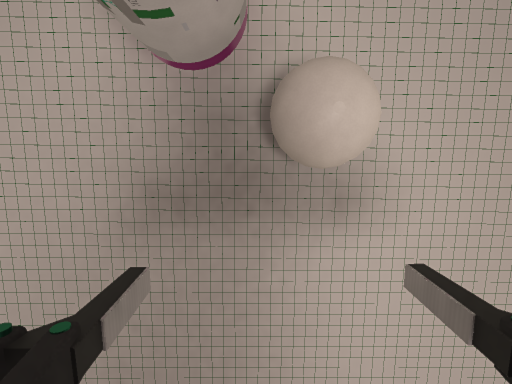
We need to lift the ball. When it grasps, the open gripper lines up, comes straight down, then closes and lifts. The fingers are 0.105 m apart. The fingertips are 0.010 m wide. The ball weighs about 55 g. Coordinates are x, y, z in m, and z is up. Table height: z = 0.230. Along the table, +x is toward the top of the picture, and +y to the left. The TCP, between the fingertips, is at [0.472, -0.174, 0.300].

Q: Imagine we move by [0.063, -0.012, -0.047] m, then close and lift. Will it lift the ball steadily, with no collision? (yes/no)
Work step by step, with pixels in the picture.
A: Open fingertips: [197, 129] and [390, 128]
Their height above the table: 0.024 m
Way in: clear.
The fingers overlap it by 0.032 m from their tips.
Width at the pads: 0.054 m
Once gripped, the pads press on it about 10° from head-on.
Weight: about 55 g
Center of mass: [323, 115], 0.007 m horizontally from the middle of where it's gripped
The pads can hold that.
Answer: yes
